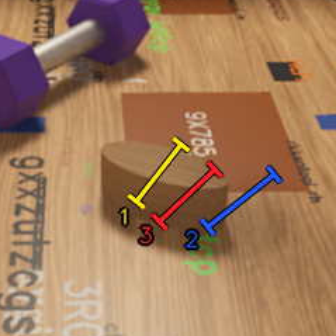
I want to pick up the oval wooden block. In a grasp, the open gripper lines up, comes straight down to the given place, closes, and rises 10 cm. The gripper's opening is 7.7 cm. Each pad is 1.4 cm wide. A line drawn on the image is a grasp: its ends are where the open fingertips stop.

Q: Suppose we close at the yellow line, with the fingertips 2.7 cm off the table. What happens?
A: It's held firmly, and lifts cleanly.
